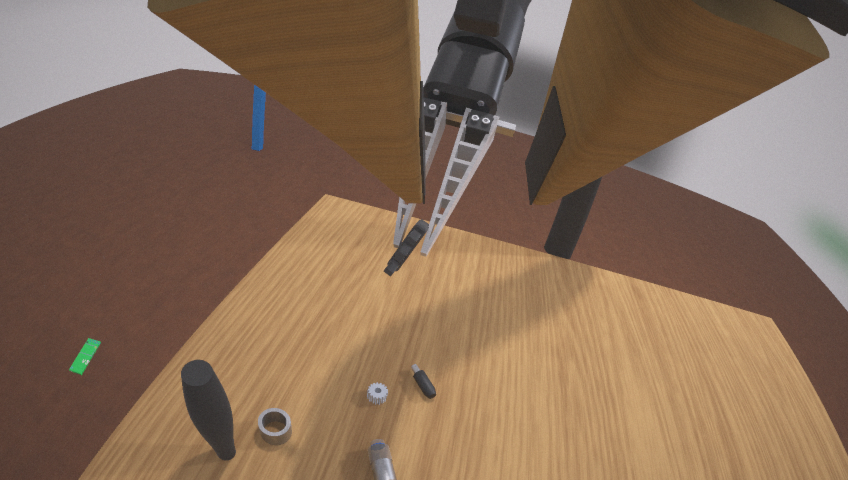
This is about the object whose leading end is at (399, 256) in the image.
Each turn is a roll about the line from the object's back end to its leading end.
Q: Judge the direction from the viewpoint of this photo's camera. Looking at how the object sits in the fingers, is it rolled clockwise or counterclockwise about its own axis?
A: clockwise
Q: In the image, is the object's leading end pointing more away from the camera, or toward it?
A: toward
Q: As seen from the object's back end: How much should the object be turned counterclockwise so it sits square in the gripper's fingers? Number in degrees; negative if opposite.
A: -21
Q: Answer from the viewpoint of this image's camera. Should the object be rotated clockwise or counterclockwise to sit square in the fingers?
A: counterclockwise
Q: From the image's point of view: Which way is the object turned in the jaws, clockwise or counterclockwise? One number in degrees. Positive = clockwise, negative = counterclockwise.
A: 21
